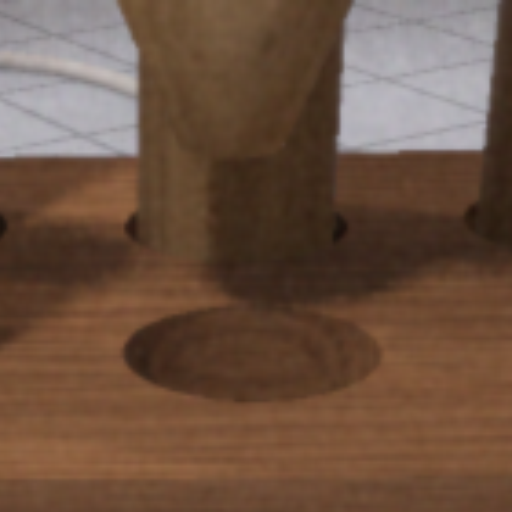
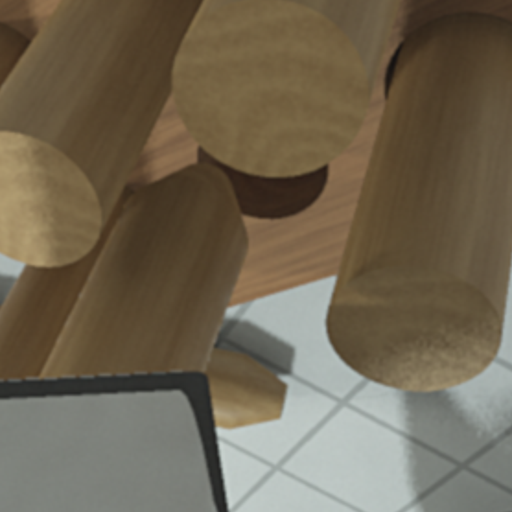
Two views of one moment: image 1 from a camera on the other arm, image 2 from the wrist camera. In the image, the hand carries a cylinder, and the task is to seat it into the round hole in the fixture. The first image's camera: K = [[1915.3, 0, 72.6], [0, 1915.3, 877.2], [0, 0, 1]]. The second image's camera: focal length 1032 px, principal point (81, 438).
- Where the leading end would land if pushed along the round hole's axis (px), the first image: (226, 318)
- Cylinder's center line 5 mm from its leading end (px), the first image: (232, 79)
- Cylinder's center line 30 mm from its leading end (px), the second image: (146, 321)
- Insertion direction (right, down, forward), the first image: [0.02, 0.81, 0.59]

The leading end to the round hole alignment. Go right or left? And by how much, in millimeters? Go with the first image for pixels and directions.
Right, 2.3 mm
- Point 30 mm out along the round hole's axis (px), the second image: (214, 286)
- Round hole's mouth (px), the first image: (251, 351)
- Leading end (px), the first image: (231, 143)
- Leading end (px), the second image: (204, 187)
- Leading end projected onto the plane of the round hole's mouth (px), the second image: (228, 131)

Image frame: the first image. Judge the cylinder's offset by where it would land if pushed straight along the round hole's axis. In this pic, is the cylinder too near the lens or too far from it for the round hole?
Too far
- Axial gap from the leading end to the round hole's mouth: 14.8 mm
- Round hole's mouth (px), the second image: (261, 165)
